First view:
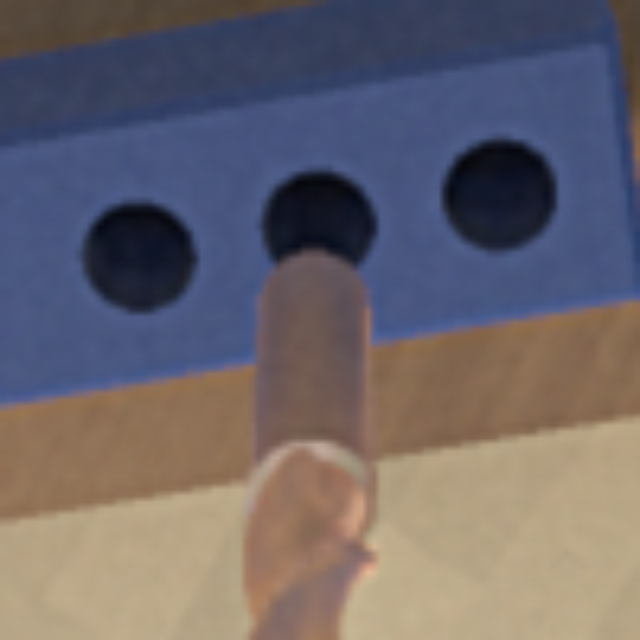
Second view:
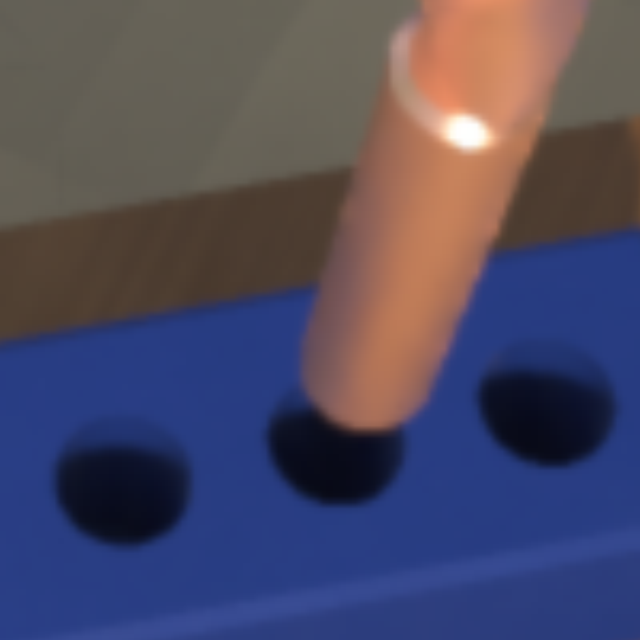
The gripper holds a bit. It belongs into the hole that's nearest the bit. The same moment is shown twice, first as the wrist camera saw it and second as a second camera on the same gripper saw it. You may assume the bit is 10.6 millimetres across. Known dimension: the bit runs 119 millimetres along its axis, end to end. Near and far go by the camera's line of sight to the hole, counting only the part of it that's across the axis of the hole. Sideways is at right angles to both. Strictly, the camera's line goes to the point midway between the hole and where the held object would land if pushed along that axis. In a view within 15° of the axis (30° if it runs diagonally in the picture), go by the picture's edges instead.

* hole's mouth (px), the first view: (318, 226)
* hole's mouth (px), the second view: (336, 440)
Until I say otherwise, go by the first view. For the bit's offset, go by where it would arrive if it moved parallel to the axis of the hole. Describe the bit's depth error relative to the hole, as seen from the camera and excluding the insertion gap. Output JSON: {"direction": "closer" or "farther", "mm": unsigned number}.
{"direction": "farther", "mm": 1.6}
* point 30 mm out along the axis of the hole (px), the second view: (383, 306)
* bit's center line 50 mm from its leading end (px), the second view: (465, 88)
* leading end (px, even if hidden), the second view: (364, 371)
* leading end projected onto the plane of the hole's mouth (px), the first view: (315, 242)
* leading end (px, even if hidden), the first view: (314, 302)
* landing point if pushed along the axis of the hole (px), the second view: (333, 458)
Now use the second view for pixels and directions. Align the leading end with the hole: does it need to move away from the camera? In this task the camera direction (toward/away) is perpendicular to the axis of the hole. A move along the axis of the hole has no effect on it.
yes
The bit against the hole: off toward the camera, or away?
toward the camera
